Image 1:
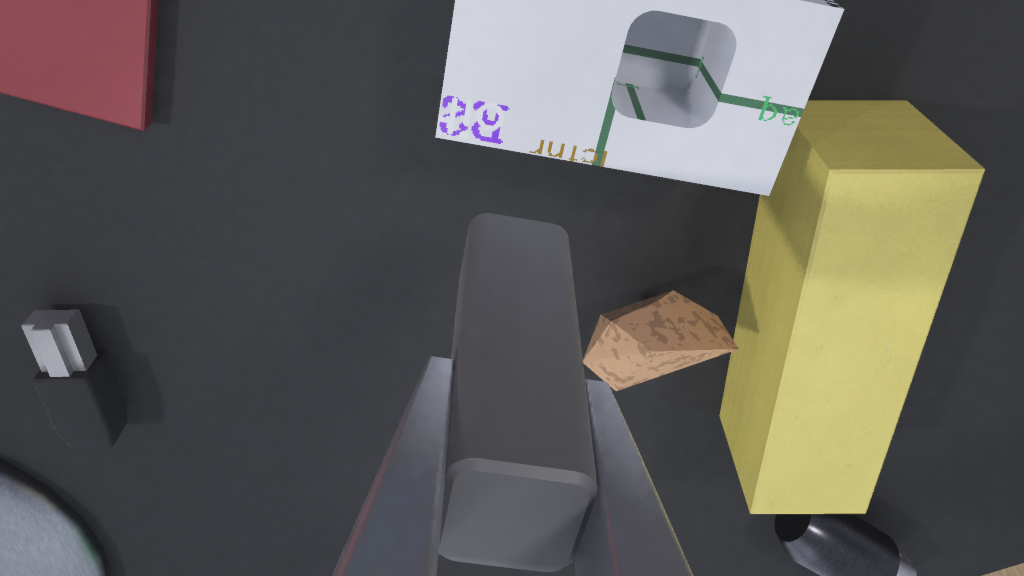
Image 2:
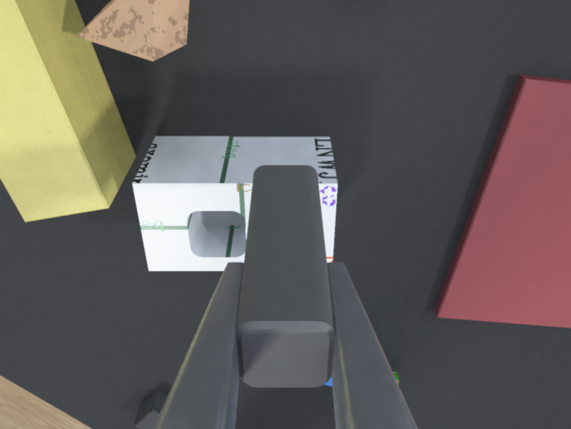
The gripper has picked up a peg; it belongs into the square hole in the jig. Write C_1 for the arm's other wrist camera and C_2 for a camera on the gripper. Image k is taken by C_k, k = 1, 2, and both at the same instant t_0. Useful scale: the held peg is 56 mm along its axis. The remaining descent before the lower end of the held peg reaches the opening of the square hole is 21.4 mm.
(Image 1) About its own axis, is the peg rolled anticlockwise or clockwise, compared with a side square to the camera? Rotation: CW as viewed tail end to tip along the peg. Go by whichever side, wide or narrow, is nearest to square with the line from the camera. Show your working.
Across its tip, its midline runs from [469, 251] to [555, 265]
Square to the camera, that would run from [468, 258] to [556, 258]
So it's rolled about 11° clockwise
Answer: Clockwise
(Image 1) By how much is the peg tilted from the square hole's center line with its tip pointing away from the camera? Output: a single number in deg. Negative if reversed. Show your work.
Tip at [512, 258]
50 mm back along its center line: [512, 480]
If it were straight, that would be at [512, 480]
The difference has a component of 0.0 px further from the camera
At about 6.21 px/mm, that's 0.0 / 6.21 = 0.0 mm
Its tail end leans asin(0.0 / 50) = 0° that way
Answer: 0
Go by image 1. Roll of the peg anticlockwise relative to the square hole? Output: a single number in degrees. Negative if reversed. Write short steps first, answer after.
Across its tip, its midline runs from [469, 251] to [555, 265]
Matched to the square hole, that would run from [469, 251] to [555, 265]
So it's rolled about 0°
Answer: 0
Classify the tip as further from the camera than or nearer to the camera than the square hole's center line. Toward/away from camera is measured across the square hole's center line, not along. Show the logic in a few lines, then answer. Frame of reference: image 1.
Image 1: tip at [512, 258], square hole at [672, 71]
Image 2: tip at [285, 191], square hole at [217, 234]
Let g be the gap along the axis, d the offset away from image 1's camera, and s the offset to the right in image 1
s ≈ -32.7 mm
In image 1 it looks 14.2 mm out along the axis: 0.36 g + 0.89 d + 0.29 s = 14.2
In image 2 it looks -14.5 mm out along the axis: 0.59 g - 0.64 d + 0.48 s = -14.5
Solving: g = 21.5 mm, d = 17.9 mm
Answer: Further
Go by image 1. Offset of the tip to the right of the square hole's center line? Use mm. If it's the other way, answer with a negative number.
-32.7
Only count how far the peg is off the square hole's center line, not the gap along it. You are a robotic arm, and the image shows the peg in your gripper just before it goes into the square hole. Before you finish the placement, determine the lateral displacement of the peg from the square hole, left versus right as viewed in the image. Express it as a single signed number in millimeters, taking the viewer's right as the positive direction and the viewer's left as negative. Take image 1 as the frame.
-32.7 mm
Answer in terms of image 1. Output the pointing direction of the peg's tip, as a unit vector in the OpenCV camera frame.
[0.00, -0.55, 0.83]
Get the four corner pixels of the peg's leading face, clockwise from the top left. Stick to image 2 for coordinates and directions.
[256, 166], [314, 166], [312, 214], [258, 214]
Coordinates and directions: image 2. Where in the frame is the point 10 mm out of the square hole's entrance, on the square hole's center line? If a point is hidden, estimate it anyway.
[213, 253]
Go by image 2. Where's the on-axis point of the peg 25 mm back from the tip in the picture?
[285, 248]
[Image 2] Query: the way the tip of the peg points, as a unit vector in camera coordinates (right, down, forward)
[0.00, -0.55, 0.83]
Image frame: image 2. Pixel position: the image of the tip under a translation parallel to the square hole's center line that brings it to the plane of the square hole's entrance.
[285, 154]
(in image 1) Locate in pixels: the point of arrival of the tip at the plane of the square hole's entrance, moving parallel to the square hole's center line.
[512, 200]
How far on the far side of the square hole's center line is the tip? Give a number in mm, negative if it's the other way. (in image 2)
-32.3
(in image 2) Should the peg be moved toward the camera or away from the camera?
away from the camera
